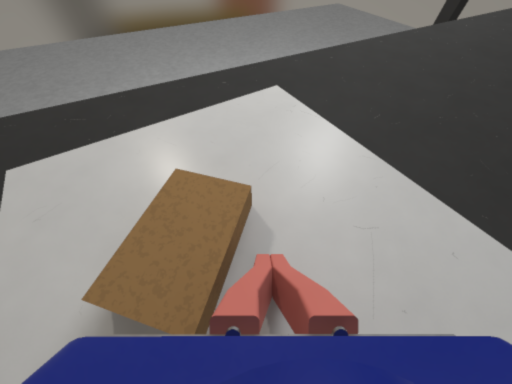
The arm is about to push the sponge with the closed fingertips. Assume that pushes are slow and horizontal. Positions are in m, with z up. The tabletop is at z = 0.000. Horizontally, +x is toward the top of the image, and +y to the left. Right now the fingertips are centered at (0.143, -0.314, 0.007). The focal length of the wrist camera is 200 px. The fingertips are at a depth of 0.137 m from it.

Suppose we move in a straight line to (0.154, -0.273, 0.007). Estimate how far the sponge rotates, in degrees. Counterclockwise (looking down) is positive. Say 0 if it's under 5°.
0
